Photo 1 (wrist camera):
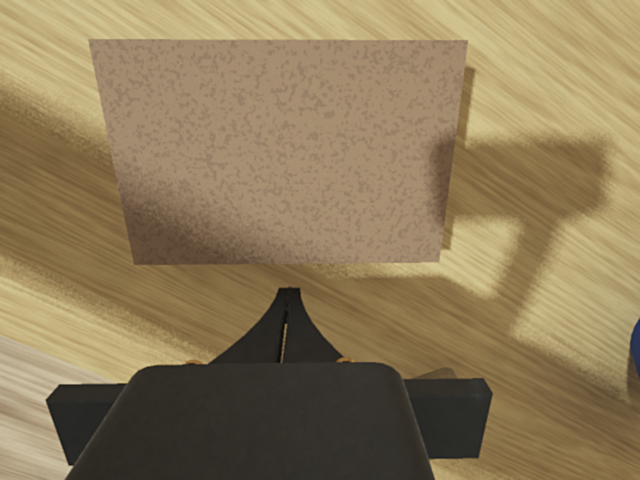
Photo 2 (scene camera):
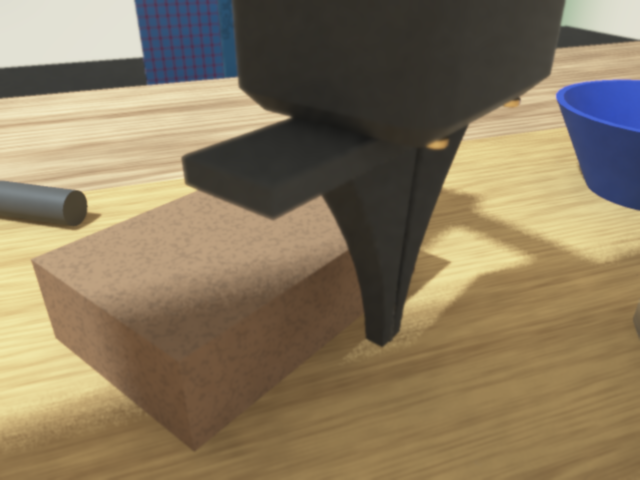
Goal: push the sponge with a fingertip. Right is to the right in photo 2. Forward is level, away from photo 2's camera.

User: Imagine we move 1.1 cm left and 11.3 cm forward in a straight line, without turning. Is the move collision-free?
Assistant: No.
